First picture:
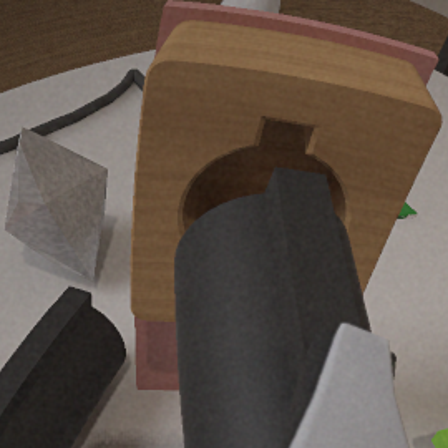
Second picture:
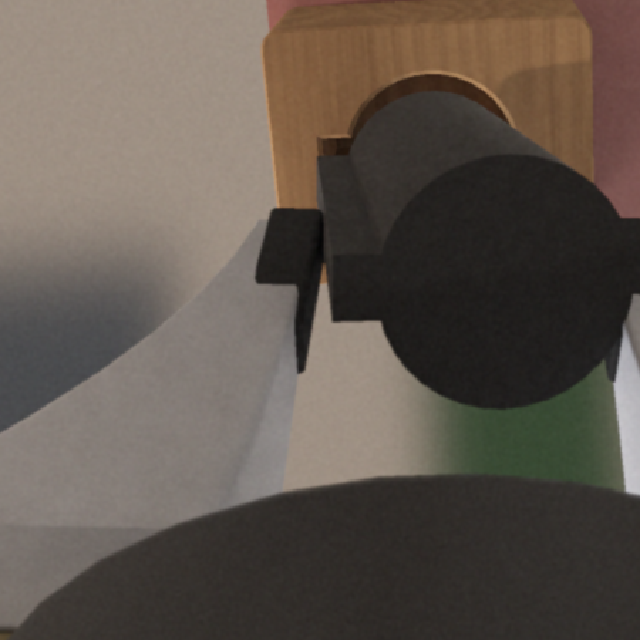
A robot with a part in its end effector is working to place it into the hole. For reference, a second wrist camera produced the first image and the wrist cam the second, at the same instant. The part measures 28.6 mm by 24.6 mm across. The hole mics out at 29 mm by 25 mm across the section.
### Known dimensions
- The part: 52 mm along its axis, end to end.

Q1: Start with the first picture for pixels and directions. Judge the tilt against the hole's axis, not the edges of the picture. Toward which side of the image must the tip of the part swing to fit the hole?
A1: Right
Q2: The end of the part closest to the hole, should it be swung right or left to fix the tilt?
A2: It should be swung right.
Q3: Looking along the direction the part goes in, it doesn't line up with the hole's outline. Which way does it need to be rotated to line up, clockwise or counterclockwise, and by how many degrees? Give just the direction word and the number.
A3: counterclockwise 5
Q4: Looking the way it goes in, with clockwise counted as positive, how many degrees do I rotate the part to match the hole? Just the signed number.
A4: -5
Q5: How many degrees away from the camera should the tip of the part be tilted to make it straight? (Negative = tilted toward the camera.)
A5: 10°
